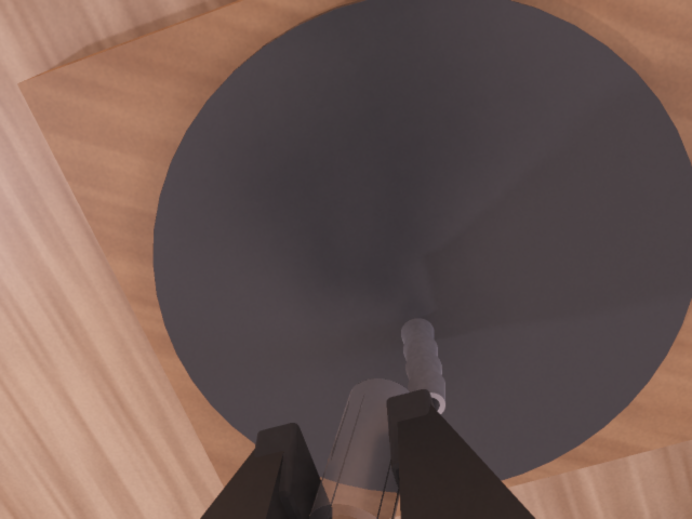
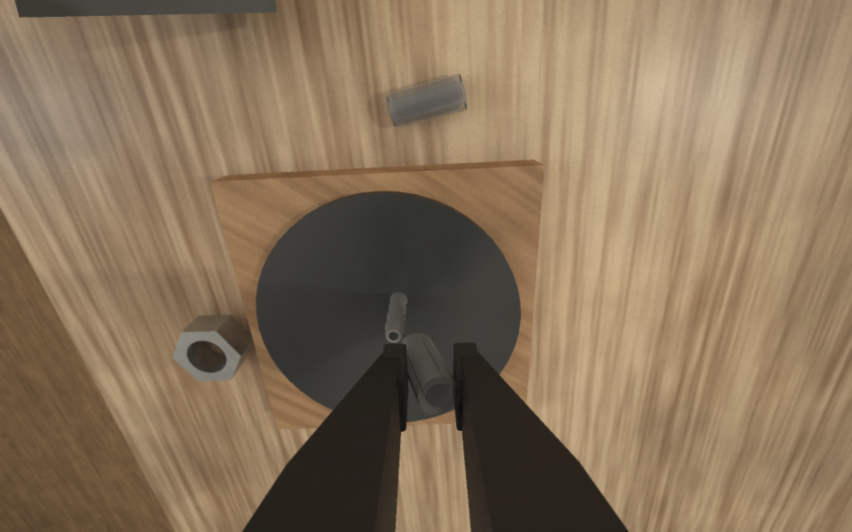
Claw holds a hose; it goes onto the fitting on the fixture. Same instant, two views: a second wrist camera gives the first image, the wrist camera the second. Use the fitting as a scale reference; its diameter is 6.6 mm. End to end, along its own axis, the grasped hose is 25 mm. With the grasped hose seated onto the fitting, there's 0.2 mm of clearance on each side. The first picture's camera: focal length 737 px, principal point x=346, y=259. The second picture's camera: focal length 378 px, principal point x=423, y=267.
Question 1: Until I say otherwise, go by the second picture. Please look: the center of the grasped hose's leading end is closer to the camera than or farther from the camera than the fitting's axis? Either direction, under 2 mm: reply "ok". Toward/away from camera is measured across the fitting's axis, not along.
farther

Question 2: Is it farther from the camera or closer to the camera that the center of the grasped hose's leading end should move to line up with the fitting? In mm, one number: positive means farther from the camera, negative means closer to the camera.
-2.9

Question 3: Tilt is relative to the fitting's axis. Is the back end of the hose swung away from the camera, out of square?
No

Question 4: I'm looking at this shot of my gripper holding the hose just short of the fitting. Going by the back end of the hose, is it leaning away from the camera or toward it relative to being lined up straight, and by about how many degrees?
Toward the camera, 7°

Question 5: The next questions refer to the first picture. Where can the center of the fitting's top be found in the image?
x=430, y=405

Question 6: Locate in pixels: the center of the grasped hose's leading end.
x=383, y=403

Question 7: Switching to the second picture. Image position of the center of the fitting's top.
x=393, y=336

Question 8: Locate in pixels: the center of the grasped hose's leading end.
x=415, y=348

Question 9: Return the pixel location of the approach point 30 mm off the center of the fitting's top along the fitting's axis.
x=384, y=403

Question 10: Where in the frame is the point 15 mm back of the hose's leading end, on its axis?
x=428, y=373

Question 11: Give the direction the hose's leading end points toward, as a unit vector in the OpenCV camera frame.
[-0.26, -0.29, 0.92]

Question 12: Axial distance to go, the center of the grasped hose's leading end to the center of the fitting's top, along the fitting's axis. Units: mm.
1.6 mm

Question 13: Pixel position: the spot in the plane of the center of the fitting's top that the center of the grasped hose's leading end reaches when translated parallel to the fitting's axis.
x=415, y=345

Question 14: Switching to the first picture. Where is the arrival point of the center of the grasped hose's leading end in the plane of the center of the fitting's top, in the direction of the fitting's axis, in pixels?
x=382, y=398

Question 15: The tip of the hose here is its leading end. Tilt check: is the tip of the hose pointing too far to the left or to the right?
right
